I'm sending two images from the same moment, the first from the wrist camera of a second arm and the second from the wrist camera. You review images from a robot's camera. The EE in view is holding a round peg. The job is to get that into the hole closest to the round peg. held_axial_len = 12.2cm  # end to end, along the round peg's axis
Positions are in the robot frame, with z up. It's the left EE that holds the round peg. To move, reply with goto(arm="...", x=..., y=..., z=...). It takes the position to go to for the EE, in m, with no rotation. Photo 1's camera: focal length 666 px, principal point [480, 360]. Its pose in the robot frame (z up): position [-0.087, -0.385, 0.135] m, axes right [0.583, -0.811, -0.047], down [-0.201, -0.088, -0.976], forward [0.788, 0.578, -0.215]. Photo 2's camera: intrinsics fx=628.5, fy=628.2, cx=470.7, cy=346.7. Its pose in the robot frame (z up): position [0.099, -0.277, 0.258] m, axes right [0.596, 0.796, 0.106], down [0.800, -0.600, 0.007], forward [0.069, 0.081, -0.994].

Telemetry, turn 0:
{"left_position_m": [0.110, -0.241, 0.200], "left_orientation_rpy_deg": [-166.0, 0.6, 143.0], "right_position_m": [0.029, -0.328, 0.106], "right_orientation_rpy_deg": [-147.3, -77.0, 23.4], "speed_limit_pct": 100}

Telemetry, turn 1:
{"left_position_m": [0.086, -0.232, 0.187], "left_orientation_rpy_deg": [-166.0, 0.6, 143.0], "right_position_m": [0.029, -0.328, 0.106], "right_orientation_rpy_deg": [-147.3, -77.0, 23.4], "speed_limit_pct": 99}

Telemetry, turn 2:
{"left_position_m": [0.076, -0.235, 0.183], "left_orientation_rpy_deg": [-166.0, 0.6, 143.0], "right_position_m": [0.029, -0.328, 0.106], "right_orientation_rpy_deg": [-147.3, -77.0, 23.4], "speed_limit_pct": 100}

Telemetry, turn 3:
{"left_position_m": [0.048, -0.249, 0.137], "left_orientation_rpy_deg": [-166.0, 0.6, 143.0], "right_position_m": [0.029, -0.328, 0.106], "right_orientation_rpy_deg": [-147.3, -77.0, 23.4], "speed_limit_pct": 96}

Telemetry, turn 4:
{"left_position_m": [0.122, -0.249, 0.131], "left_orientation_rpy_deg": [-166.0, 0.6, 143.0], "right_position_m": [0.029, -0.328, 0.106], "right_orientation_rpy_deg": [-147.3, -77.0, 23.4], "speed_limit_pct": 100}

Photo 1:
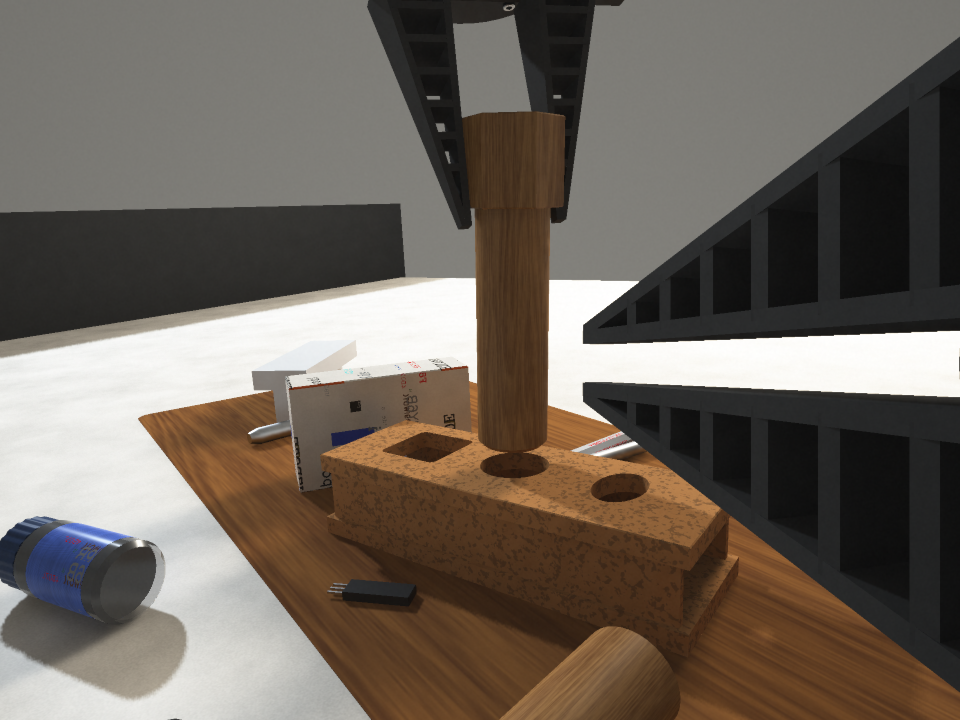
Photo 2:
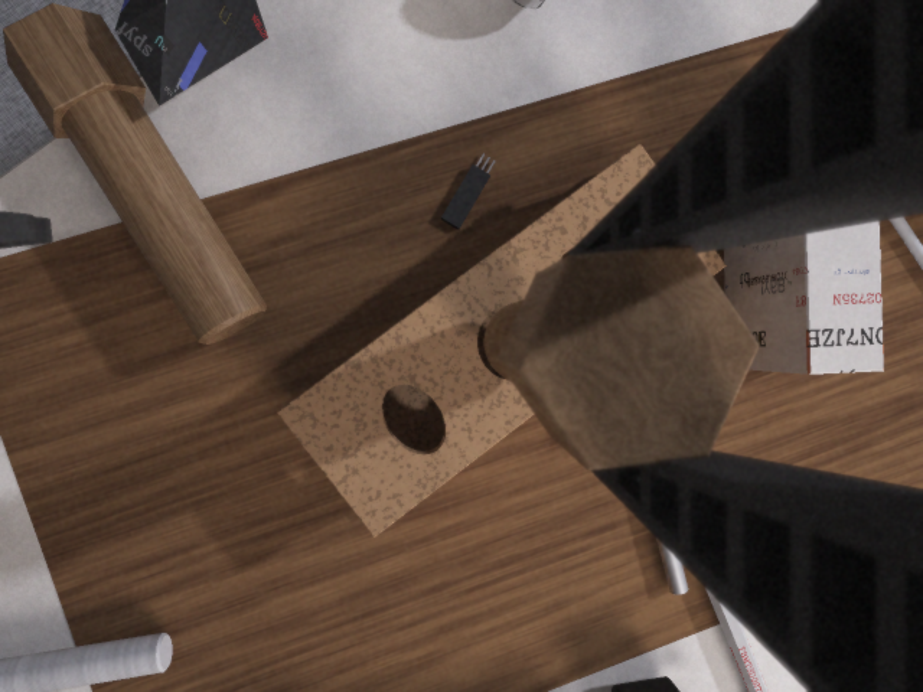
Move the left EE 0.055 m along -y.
goto(arm="left", x=0.122, y=-0.304, z=0.131)
